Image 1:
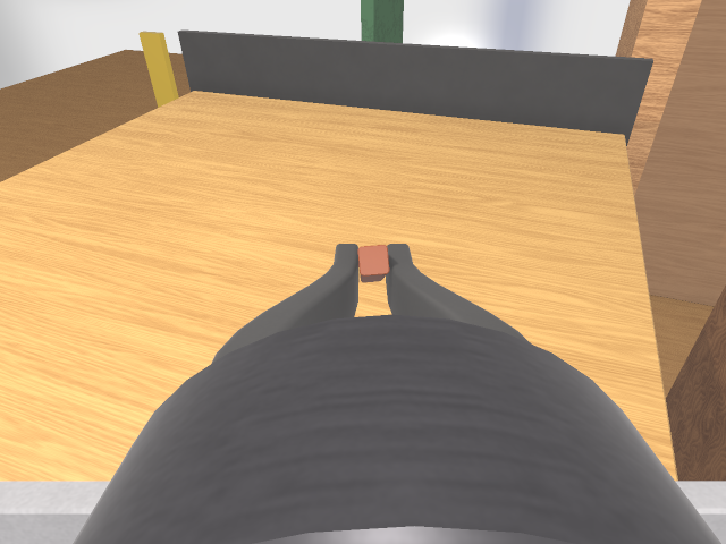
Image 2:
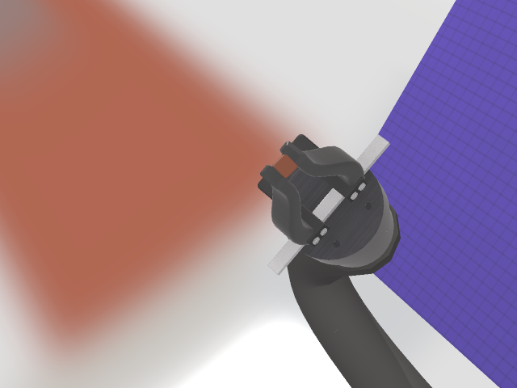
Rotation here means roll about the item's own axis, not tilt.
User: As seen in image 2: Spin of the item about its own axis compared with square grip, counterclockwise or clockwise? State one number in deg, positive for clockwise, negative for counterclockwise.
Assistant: +5
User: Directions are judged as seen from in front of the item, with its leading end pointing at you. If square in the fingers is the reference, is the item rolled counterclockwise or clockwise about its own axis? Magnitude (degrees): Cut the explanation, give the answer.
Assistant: clockwise, 5°
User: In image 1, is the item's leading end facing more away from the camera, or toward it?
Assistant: away
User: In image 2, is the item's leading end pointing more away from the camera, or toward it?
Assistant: toward
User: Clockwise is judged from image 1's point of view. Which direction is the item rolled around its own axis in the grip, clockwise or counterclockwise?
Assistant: counterclockwise
